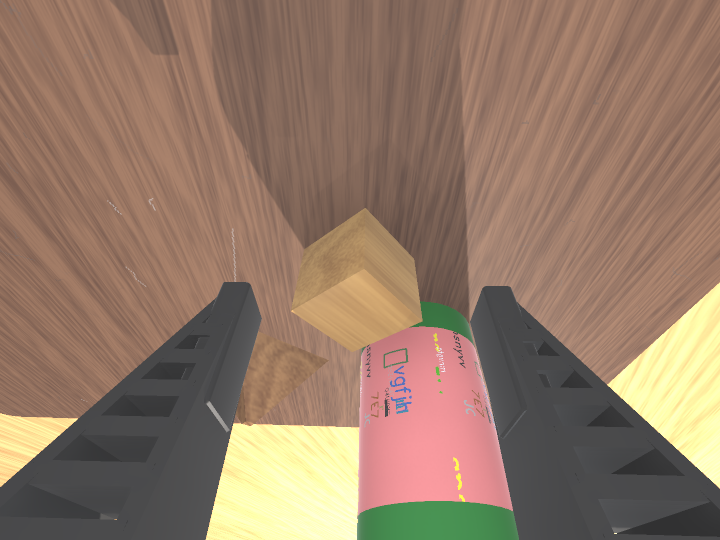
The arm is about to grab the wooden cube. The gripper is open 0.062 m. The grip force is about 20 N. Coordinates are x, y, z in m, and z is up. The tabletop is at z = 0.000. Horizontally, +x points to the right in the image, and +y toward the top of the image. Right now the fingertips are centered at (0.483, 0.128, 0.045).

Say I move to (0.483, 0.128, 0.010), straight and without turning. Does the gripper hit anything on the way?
No
